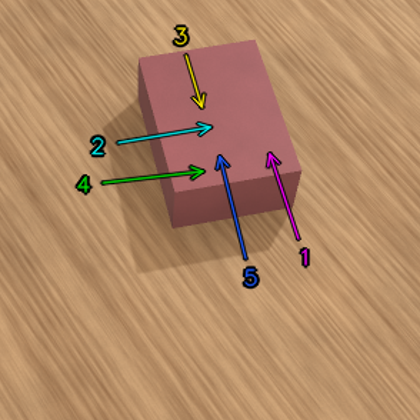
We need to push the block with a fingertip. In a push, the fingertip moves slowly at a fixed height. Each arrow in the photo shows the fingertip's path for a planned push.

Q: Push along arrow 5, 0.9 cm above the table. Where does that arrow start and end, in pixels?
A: From [245, 258] to [219, 156]

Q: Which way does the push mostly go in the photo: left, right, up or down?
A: up

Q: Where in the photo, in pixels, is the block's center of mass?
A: [214, 131]

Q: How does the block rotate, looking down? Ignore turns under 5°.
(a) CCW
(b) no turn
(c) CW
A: b
